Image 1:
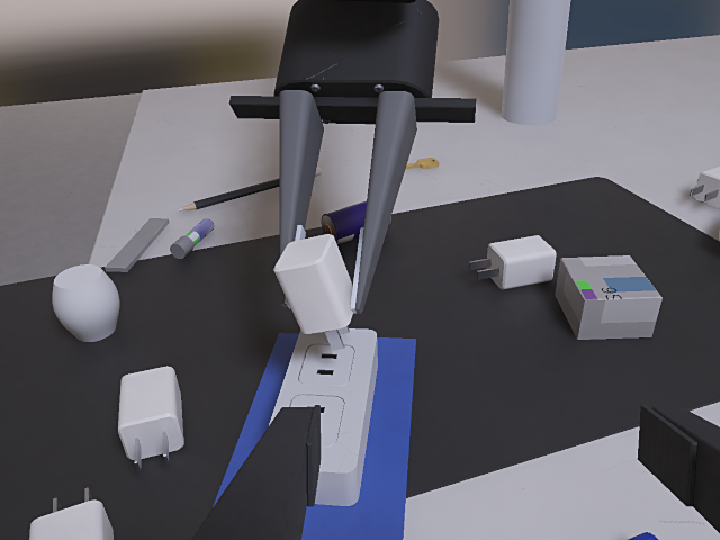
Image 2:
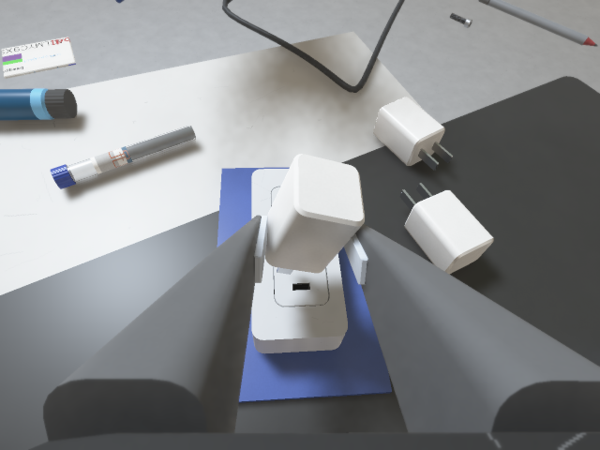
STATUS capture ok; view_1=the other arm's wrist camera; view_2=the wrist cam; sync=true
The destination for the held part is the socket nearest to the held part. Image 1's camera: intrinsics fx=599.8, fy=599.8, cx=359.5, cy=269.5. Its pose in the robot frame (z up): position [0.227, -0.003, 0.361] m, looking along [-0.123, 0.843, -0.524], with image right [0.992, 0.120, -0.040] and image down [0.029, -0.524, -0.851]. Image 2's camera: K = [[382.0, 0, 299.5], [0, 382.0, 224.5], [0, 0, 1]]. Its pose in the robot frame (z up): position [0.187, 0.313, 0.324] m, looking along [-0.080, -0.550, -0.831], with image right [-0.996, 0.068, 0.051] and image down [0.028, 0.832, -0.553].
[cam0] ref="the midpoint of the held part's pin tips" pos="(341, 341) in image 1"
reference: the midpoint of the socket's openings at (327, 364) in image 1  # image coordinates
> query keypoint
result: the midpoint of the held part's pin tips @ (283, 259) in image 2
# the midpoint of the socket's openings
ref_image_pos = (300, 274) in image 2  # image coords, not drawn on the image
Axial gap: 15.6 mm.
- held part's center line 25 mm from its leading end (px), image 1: (324, 301)
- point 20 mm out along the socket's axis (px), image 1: (324, 333)
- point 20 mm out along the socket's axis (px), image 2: (302, 254)
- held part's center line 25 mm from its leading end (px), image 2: (302, 230)
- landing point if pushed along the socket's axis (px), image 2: (283, 275)
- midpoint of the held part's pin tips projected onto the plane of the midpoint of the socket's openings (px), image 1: (343, 364)
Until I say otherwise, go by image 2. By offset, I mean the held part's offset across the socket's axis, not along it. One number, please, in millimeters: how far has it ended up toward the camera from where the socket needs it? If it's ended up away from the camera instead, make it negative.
+1.0 mm
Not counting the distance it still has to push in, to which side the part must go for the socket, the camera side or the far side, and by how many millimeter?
To the far side, 1.0 mm.
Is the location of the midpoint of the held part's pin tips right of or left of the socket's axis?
left
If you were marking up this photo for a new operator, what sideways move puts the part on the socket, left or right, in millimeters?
Right, 8.3 mm
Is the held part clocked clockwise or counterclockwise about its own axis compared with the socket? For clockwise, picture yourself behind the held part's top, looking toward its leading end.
clockwise
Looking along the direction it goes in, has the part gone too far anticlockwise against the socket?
No
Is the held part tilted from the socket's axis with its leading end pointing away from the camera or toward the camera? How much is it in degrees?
toward, 1.4 degrees
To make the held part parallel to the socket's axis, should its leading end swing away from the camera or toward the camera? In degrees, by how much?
away, 1.4 degrees
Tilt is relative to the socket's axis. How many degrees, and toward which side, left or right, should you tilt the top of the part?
16.2 degrees, left
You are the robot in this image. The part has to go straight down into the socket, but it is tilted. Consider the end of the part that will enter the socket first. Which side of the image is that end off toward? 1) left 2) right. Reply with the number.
1
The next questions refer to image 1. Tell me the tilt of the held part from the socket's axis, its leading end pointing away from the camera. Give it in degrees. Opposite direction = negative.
-4.1
